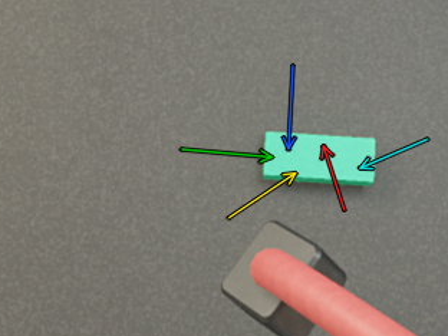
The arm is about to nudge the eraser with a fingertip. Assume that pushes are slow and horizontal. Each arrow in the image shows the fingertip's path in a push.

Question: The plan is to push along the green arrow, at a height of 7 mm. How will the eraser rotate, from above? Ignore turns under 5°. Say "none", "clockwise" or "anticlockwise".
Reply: none
